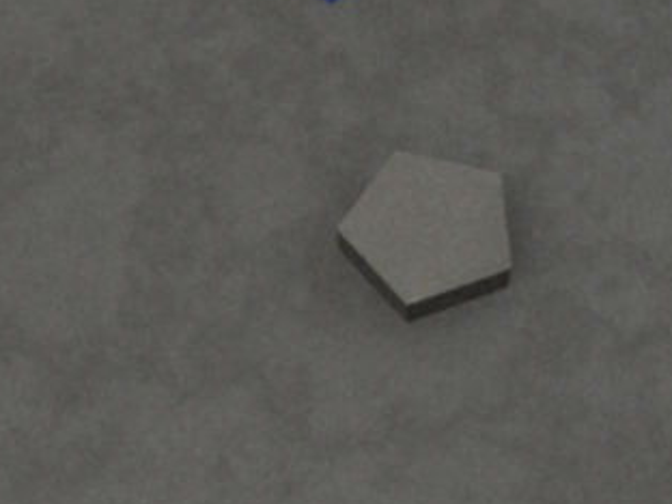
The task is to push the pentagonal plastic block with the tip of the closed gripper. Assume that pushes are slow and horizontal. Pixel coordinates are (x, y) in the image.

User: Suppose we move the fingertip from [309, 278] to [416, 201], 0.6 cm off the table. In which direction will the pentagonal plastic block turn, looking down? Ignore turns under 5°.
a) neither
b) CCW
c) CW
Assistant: c
